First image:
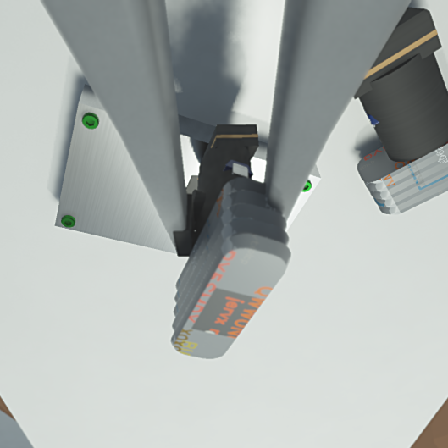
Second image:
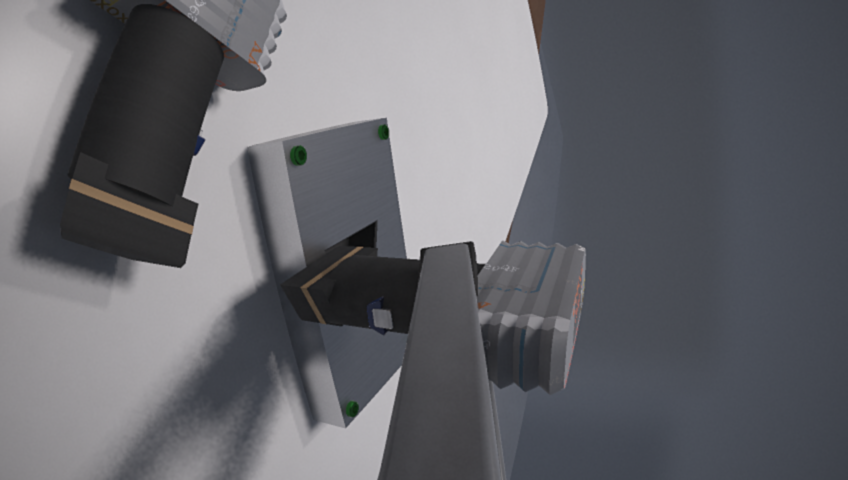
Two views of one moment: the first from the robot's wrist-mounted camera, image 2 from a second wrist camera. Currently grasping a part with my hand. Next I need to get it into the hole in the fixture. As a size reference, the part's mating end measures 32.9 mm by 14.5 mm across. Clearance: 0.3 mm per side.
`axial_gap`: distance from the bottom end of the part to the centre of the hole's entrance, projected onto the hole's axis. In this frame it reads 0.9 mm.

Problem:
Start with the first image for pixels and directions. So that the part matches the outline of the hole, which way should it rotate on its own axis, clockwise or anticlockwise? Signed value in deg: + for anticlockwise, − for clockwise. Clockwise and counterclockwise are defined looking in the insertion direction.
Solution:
-1
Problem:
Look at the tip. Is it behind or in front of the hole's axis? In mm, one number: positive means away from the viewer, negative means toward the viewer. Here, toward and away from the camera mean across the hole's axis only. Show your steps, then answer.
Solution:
The first image: tip at (224, 150), hole at (200, 199)
The second image: tip at (313, 284), hole at (357, 255)
Let g be the gap along the axis, d the offset away from the first image's camera, and s the offset to the right in the first image
s ≈ 11.7 mm
In the first image it looks -19.5 mm out along the axis: 0.62 g + 0.78 d - 0.03 s = -19.5
In the second image it looks 9.9 mm across the axis (down is positive): -0.72 d - 0.7 s = 9.9
Solving: g = 0.7 mm, d = -25.1 mm
Answer: -25.1
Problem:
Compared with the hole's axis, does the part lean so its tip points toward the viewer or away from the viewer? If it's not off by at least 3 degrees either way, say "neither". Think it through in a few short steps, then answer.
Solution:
If it were straight, the part would be seen about 33° from end-on
It's seen about 34° from end-on
Its rear end leans 34 - 33 = 1° away from the viewer, so its tip points toward the viewer
Answer: neither
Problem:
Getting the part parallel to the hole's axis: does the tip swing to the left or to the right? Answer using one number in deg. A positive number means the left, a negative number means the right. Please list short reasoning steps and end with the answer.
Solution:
Tip at (224, 150)
50 mm back along its center line: (224, 236)
If it were straight, that would be at (233, 233)
The difference has a component of 9.6 px to the left
At about 3.0 px/mm, that's 9.6 / 3.0 = 3.2 mm
Its rear end leans asin(3.2 / 50) = 4° that way, so its tip points to the right
Answer: 4
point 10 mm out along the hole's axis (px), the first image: (201, 213)
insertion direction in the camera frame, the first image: [-0.06, -0.70, 0.71]
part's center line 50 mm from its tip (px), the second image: (464, 300)
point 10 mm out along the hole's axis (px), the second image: (380, 255)
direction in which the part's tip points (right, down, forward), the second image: [-0.92, -0.05, 0.39]
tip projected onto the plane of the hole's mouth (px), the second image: (311, 284)
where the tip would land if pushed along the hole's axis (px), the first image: (223, 149)
